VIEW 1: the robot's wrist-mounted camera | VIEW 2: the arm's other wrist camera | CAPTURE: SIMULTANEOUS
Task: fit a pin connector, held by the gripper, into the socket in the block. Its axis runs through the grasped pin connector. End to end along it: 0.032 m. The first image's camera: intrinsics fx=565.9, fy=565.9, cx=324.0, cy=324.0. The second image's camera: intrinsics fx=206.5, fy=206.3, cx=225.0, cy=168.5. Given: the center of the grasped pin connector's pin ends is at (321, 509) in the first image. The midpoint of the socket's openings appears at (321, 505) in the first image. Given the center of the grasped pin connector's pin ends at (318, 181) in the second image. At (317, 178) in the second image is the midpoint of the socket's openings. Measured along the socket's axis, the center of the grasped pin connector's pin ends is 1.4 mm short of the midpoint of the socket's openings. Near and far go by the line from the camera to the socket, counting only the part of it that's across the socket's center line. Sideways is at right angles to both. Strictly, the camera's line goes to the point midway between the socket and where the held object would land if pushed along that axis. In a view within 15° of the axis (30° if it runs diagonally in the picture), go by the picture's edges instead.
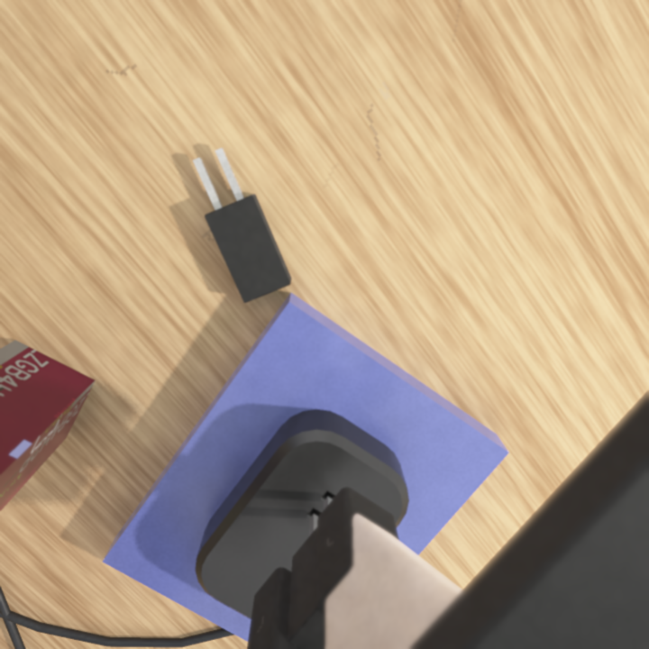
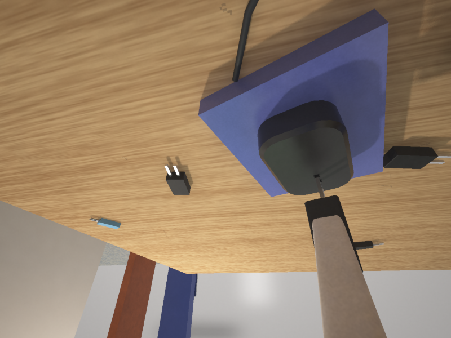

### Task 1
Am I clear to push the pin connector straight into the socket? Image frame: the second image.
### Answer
Yes. It's lined up and straight, so push it straight in.
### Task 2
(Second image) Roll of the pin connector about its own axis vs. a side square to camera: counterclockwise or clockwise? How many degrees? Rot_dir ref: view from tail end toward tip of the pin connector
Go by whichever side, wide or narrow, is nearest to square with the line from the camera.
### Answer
Can't tell exactly from this view: probably between 1 degree clockwise and 29 degrees counterclockwise. I'd look again from closer, or from another side.
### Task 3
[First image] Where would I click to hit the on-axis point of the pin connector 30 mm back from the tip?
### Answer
(323, 619)
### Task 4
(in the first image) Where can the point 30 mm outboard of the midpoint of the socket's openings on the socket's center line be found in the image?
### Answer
(323, 613)
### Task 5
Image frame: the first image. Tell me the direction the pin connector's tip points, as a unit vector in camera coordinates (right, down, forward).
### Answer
[-0.01, -0.27, 0.96]
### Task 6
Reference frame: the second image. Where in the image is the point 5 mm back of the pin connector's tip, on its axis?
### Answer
(321, 191)
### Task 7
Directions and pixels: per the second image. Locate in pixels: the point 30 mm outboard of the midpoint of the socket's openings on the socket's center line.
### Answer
(336, 246)
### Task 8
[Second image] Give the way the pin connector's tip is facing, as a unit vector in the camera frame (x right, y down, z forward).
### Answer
[0.02, -0.82, 0.57]
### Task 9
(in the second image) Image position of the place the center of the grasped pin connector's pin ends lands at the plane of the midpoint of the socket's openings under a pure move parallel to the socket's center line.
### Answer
(317, 178)
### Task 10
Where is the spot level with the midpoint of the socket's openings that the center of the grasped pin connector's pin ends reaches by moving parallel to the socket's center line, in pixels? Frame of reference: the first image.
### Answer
(321, 506)
